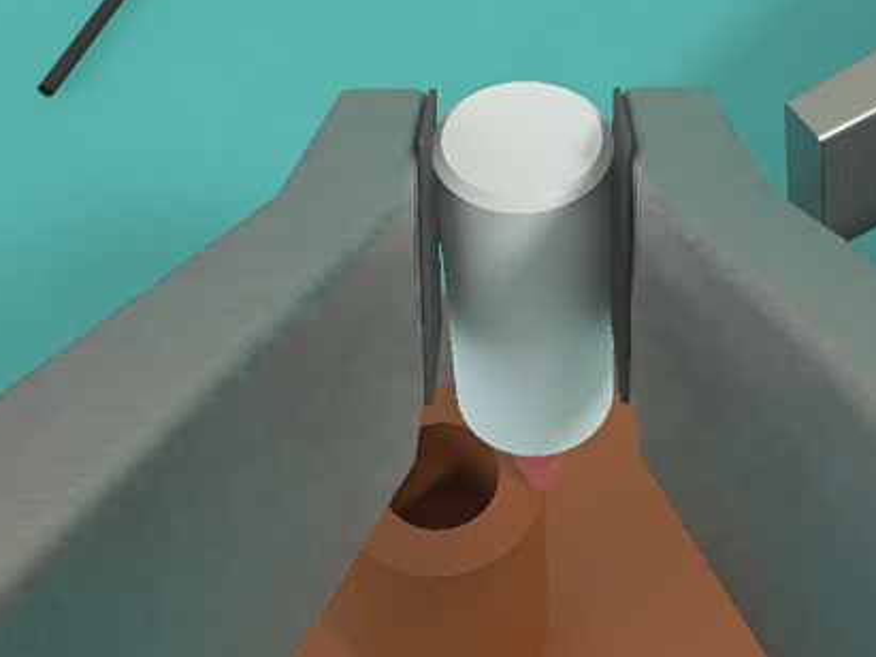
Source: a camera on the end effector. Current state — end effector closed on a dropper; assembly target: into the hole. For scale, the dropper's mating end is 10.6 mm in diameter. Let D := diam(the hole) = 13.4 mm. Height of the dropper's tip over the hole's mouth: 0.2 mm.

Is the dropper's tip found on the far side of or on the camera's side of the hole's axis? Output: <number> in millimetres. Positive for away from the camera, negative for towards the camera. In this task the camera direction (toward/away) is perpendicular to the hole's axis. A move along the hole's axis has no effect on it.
-2
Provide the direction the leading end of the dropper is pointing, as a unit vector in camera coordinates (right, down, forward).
[0.04, 0.76, 0.65]
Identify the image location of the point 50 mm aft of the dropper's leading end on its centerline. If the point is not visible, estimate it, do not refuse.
(523, 172)
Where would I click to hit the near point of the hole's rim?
(441, 530)
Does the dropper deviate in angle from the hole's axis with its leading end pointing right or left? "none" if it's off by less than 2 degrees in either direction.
none
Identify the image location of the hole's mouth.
(439, 475)
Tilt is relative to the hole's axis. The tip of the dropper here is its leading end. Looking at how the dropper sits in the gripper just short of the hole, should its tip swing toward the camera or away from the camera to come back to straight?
Its tip should swing 3° away from the camera.
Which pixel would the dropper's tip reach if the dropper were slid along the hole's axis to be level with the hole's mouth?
(539, 483)
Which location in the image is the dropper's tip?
(539, 482)
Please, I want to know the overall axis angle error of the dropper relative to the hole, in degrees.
3 degrees
